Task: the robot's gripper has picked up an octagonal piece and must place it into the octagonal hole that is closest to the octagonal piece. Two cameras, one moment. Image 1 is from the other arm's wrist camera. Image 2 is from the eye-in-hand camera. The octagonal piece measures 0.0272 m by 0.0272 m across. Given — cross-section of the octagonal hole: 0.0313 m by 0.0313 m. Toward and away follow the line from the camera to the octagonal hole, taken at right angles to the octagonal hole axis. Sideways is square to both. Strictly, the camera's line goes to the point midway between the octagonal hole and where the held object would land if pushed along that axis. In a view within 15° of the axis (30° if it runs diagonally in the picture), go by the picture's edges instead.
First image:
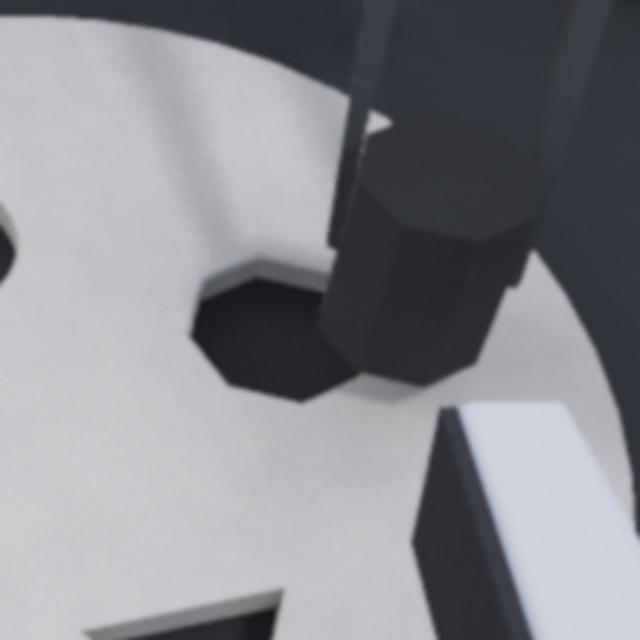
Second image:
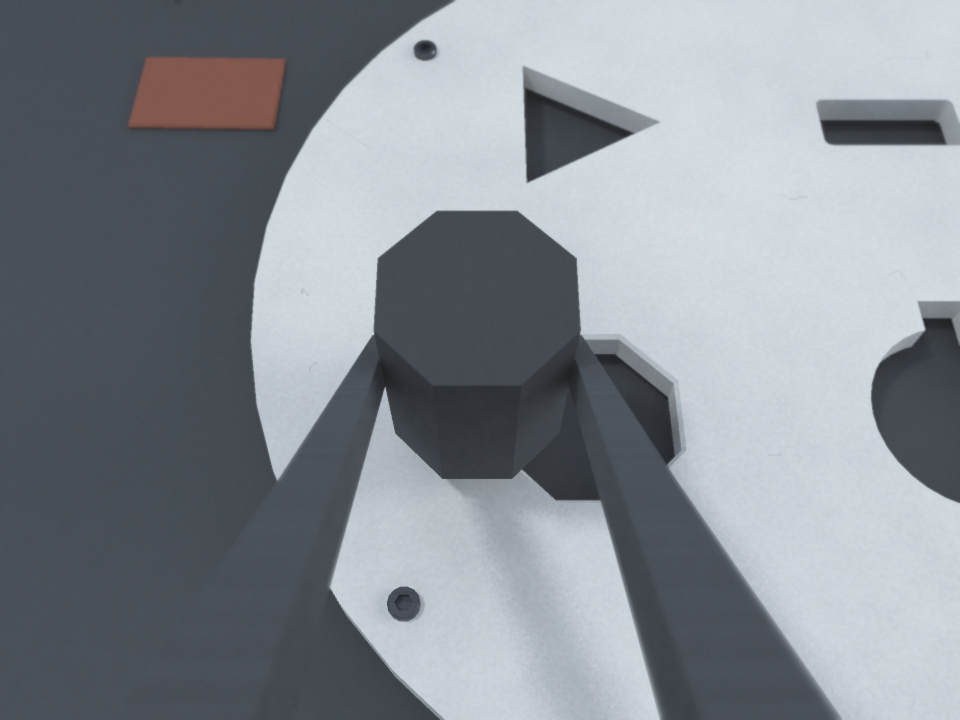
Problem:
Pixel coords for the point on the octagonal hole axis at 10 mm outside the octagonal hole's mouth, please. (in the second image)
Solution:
[595, 388]
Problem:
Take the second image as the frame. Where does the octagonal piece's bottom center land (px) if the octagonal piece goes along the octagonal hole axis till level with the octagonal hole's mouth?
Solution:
[477, 419]
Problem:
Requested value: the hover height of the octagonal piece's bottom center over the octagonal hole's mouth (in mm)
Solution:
7 mm
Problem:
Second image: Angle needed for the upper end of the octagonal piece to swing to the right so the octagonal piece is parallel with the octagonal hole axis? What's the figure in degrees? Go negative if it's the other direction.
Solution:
0
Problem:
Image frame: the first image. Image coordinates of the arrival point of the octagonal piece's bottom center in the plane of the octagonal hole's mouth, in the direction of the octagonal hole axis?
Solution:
[391, 346]
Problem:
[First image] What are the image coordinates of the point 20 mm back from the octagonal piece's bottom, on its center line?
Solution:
[426, 242]
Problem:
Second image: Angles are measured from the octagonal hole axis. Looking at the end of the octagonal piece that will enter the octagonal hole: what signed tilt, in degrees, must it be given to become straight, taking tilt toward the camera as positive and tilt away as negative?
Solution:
2°
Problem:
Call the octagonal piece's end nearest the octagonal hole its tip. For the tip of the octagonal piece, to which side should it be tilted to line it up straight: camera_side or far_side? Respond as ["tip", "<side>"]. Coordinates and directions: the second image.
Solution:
["tip", "camera_side"]
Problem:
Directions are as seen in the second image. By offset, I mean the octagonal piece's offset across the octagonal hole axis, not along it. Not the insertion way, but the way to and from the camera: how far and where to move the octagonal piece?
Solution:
4 mm farther from the camera
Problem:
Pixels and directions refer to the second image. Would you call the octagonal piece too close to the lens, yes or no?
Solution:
Yes
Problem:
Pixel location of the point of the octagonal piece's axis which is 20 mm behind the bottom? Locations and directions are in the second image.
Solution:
[477, 347]
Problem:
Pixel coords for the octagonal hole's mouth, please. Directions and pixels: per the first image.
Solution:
[281, 325]
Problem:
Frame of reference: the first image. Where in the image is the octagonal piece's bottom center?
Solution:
[400, 322]
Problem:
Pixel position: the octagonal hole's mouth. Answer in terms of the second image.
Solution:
[589, 414]
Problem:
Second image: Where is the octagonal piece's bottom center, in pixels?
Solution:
[477, 402]
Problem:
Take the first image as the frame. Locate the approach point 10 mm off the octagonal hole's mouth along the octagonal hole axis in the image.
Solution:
[289, 289]
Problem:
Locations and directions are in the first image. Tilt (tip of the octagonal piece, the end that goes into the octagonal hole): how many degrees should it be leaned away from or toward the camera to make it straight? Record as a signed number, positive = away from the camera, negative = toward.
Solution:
2°
